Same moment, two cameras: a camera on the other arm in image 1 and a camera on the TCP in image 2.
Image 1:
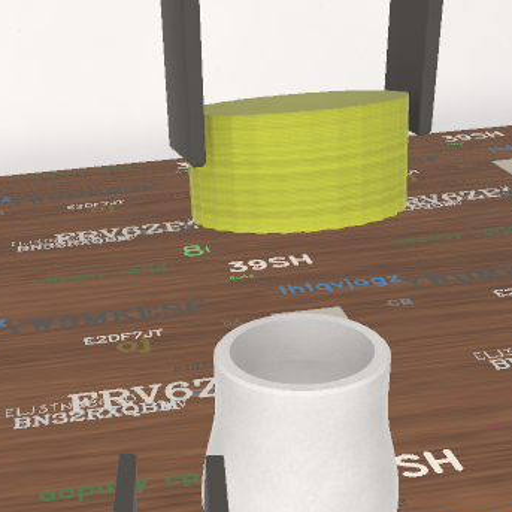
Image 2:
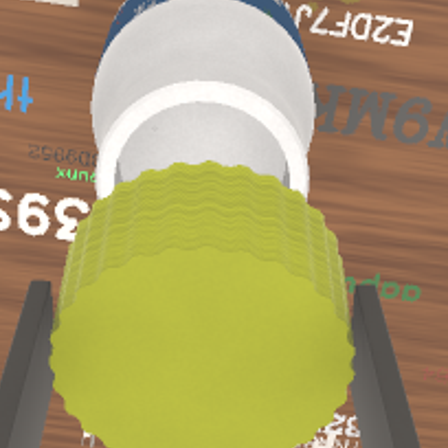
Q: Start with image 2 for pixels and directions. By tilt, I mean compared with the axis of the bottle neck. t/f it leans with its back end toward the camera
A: false
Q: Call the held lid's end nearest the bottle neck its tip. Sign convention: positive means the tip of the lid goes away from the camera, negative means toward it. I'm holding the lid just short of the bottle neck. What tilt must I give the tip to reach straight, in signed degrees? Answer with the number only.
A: 8
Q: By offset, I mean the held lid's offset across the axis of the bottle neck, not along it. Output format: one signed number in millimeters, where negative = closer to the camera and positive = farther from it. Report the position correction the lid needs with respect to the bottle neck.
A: -2.2
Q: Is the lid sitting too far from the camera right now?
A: Yes
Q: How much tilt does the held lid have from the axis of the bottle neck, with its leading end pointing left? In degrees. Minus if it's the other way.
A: -1
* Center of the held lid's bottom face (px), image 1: (297, 210)
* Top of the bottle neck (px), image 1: (301, 349)
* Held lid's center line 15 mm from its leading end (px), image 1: (295, 145)
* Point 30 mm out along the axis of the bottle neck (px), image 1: (303, 238)
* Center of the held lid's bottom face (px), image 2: (204, 278)
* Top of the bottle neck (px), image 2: (202, 185)
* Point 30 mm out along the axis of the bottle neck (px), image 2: (201, 251)
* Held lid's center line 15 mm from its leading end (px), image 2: (202, 332)
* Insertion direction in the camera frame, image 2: [0.00, -0.49, 0.87]
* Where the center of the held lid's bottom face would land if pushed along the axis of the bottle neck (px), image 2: (205, 194)
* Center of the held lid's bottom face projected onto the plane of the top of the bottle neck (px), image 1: (295, 346)
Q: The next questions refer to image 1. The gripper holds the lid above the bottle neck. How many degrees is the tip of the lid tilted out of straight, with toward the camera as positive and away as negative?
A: +8°
